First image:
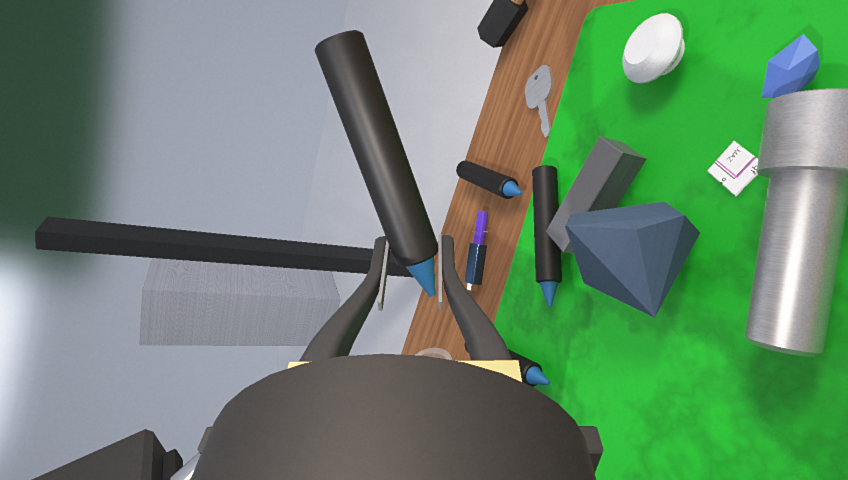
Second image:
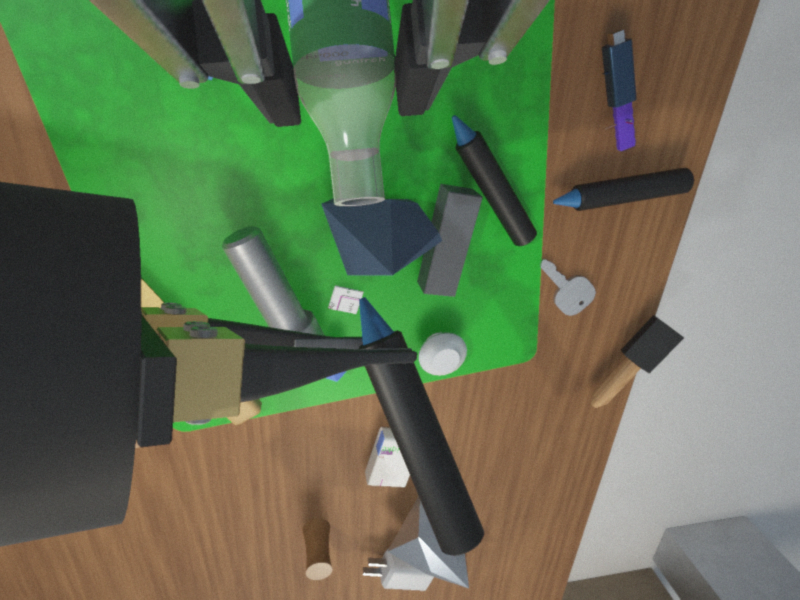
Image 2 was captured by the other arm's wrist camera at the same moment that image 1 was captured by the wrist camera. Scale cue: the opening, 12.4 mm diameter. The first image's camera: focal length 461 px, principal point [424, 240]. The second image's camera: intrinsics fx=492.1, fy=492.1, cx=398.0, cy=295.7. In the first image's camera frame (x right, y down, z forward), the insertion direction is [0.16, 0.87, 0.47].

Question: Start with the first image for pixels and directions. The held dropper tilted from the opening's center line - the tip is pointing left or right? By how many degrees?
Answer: Right, 9°

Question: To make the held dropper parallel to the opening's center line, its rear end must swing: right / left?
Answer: Right

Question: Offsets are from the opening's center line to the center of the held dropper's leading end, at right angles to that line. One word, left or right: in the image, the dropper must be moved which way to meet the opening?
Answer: left

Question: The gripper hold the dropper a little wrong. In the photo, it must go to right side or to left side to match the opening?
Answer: Left side

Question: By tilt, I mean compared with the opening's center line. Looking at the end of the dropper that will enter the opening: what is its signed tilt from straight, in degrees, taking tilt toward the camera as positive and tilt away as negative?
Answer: 14°

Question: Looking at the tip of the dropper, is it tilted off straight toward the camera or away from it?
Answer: Toward

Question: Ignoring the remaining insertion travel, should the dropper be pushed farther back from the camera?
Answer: Yes.

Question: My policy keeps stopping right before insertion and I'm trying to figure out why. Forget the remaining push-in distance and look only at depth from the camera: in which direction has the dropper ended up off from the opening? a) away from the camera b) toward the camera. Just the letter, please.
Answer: b
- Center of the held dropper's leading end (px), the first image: [432, 295]
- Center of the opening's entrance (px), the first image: [431, 362]
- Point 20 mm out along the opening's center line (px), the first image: [422, 323]
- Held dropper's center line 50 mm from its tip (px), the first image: [384, 165]
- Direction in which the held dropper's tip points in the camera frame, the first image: [0.33, 0.91, 0.24]
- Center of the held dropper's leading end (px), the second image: [361, 298]
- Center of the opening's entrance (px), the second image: [359, 201]
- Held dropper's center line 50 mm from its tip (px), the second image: [417, 430]
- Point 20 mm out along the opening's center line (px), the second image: [366, 261]
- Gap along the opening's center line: 32.4 mm
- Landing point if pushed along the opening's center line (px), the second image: [351, 204]
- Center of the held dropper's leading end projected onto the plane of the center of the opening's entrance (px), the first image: [445, 361]

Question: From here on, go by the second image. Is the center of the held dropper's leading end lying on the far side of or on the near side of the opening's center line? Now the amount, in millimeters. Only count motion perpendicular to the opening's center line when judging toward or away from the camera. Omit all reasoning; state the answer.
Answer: Far side, 4.8 mm

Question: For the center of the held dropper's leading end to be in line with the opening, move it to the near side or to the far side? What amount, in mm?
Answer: Near side, 4.8 mm
